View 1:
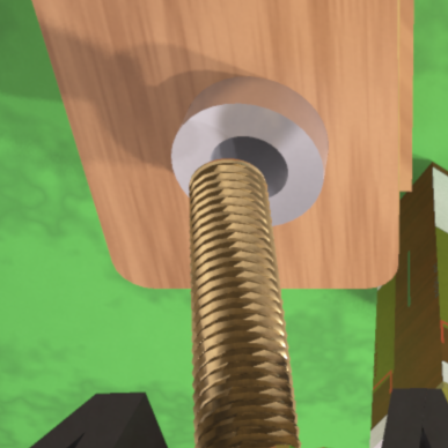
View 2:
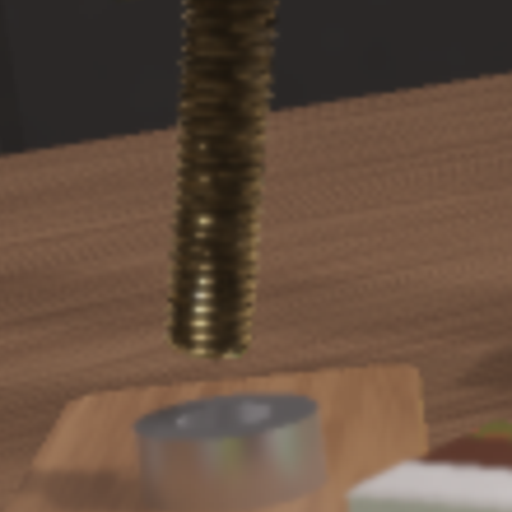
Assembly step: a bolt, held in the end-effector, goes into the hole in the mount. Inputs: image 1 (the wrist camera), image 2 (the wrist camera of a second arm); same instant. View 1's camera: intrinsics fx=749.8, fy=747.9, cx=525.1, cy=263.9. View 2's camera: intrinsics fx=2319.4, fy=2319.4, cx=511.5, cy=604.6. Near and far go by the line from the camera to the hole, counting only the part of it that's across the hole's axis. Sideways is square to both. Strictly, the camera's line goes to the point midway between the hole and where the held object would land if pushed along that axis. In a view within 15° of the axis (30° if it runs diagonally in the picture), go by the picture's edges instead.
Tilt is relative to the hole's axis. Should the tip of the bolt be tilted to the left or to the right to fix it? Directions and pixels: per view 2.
The tip should be tilted to the right.

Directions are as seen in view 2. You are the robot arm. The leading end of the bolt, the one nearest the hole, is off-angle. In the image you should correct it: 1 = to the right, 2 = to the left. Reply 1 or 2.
1

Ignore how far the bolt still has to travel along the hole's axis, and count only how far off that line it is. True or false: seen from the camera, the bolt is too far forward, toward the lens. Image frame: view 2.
False

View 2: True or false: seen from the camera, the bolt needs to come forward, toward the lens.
True

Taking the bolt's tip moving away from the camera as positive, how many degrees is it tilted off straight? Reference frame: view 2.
8°

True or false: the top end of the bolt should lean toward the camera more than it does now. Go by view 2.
False

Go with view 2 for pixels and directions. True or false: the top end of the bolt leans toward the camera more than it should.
True

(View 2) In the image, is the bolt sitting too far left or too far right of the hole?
Left

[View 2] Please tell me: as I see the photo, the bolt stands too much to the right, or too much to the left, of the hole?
Too much to the left
